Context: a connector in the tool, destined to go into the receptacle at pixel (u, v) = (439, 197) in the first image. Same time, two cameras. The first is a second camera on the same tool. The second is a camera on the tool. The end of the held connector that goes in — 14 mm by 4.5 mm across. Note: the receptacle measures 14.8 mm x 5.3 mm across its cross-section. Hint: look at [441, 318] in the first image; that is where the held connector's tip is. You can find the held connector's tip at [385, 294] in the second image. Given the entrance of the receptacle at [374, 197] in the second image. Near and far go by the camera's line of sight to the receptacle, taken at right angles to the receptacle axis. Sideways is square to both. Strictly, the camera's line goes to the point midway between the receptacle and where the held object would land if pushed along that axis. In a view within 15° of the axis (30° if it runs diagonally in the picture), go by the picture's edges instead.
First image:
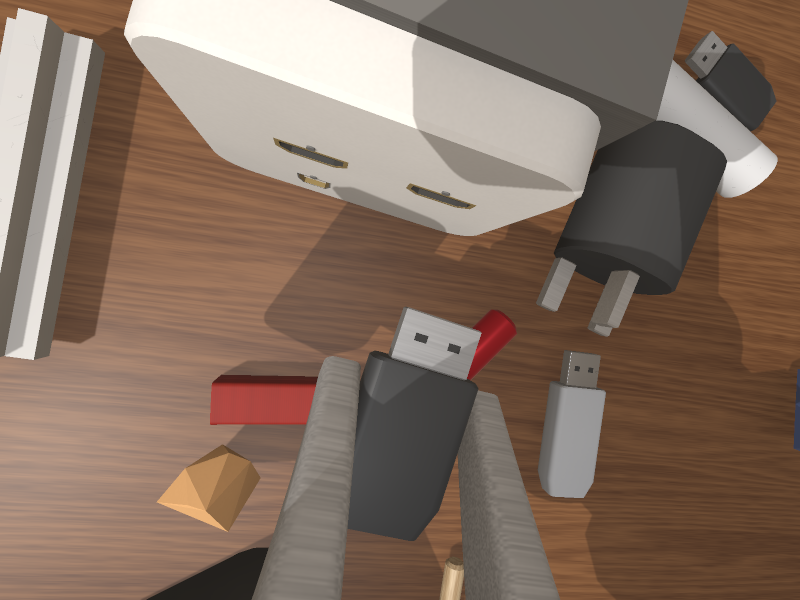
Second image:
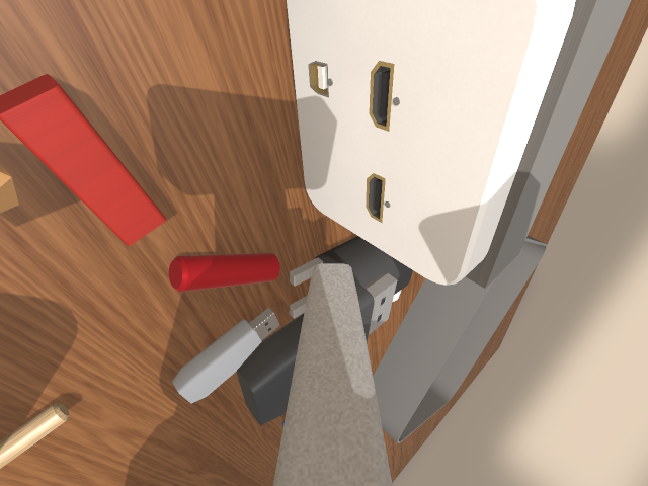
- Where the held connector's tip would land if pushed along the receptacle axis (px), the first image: [483, 163]
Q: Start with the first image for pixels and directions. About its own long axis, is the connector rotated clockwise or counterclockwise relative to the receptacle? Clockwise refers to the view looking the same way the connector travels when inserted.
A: Clockwise
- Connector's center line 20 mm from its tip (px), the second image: [322, 343]
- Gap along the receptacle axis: 28.3 mm
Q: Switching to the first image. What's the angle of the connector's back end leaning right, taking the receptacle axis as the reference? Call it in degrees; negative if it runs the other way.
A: -3
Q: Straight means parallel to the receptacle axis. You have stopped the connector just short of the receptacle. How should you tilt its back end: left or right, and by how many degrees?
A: Right, 3°
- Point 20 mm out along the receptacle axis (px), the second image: [329, 225]
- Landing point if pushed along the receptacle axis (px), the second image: [453, 238]
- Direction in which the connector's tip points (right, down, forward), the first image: [0.31, -0.95, 0.03]
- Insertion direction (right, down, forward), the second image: [0.74, -0.47, 0.48]
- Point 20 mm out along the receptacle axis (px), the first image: [417, 276]
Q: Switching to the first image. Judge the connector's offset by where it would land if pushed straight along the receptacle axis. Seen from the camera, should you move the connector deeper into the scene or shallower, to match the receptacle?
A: Deeper
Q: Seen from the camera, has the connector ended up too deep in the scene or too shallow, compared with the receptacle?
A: Too shallow
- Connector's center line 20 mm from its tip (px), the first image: [405, 427]
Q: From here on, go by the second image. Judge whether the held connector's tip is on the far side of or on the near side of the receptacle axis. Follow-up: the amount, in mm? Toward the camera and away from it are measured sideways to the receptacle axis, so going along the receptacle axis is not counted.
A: 17.0 mm to the near side
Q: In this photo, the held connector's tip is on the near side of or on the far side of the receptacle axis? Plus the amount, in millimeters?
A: 17.0 mm to the near side
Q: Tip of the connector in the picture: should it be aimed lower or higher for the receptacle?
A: higher
